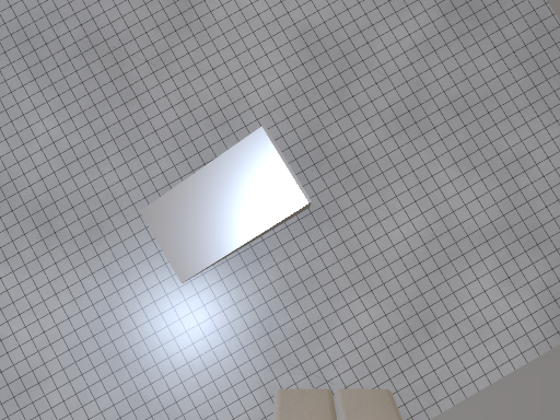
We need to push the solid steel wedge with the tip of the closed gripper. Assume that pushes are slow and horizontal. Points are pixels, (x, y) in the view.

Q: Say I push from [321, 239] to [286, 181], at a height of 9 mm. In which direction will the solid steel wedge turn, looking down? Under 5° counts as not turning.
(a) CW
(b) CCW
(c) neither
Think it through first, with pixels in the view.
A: In the view, it goes mostly up.
The center of mass is at [240, 197].
The push's line passes right of the center of mass.
Pushing up, right of the center of mass, turns it counterclockwise.
Answer: b
